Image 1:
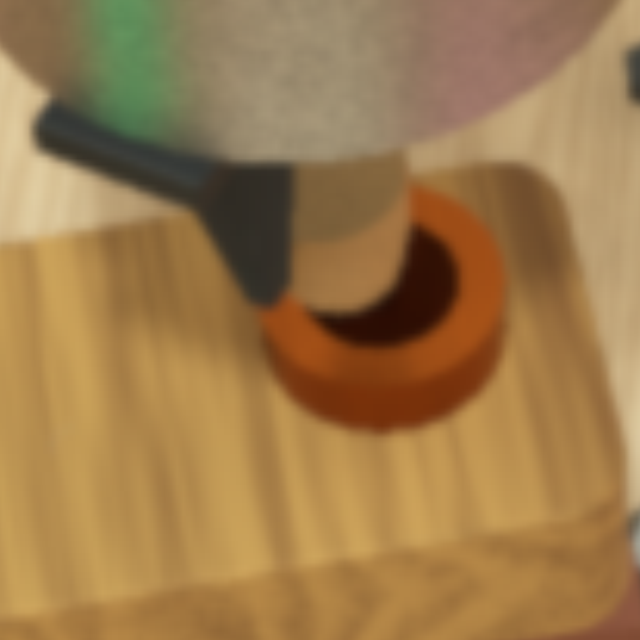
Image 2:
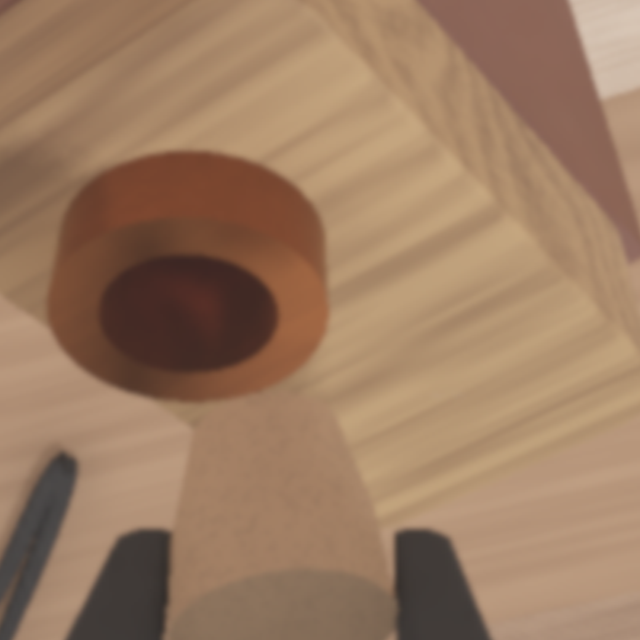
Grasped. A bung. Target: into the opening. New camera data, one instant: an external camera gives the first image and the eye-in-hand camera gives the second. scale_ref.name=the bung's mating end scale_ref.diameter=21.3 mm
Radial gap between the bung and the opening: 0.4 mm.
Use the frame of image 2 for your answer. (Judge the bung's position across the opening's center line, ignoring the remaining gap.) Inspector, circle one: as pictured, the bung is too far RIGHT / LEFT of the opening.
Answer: Right
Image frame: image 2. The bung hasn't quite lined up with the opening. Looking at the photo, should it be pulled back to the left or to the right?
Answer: It should be pulled back to the left.
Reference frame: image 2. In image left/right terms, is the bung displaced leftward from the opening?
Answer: No
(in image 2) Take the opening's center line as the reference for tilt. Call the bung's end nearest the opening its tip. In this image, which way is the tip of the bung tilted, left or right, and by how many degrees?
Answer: Left, 5 degrees
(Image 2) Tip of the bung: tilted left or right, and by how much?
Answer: Left by 5°
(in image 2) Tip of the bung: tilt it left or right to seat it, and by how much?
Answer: Right by 5°
